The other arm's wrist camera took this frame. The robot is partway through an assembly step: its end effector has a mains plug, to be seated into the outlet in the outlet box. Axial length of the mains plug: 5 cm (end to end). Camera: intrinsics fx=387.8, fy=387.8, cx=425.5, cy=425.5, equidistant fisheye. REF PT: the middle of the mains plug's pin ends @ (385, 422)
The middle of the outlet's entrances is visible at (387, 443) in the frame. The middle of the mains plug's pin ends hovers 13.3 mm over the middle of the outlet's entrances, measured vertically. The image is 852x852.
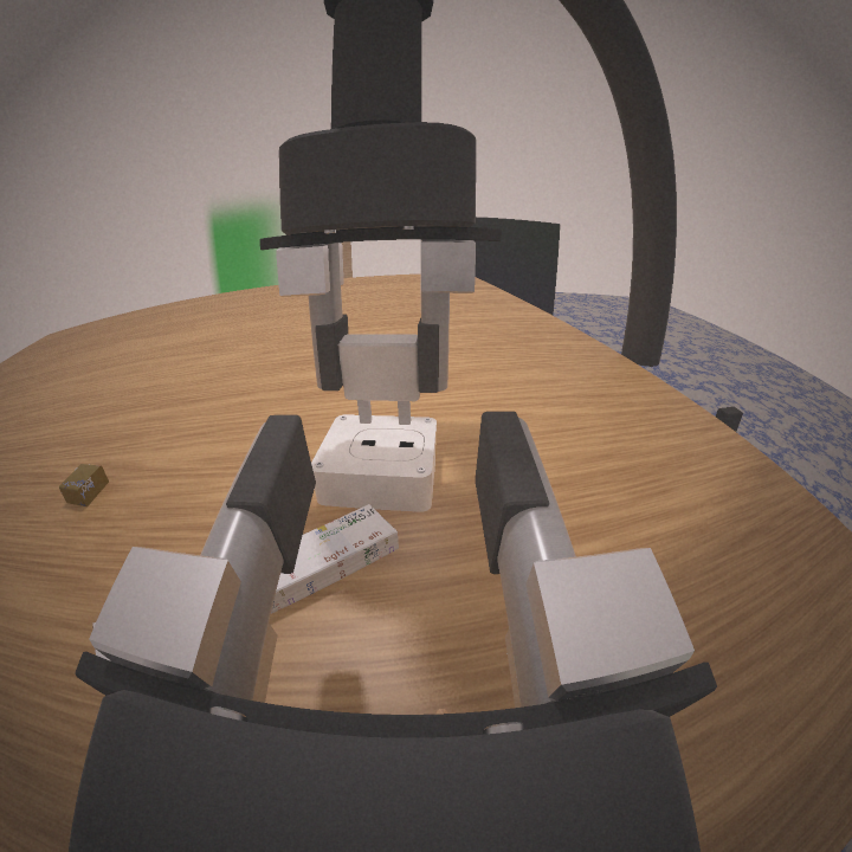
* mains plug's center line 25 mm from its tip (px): (382, 383)
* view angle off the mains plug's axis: 56°
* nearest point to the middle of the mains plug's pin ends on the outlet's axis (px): (386, 423)
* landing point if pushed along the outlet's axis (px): (386, 442)
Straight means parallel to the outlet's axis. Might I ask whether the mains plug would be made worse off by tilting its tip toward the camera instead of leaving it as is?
No
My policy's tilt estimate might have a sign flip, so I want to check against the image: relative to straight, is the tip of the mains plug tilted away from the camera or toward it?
The tip is tilted away from the camera.
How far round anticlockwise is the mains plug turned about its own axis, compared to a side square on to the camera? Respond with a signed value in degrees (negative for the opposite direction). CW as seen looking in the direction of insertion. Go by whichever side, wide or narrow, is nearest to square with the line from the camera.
-12
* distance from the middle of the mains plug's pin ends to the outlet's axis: 1 mm
